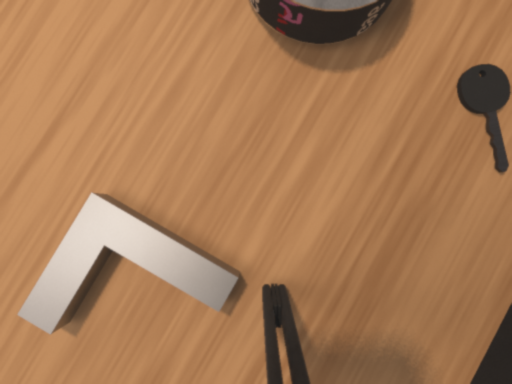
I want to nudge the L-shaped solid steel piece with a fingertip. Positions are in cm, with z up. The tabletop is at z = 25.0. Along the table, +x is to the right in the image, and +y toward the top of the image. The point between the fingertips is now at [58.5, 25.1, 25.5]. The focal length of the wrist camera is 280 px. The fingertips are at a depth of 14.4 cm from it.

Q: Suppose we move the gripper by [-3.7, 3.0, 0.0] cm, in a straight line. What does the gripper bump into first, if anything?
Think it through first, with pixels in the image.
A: Path of the gripper's tip: [274, 292] to [202, 234]
Height above the table: 0.5 cm to 0.5 cm
After 1.6 cm, a finger hits the L-shaped solid steel piece at [237, 277].
Answer: The L-shaped solid steel piece
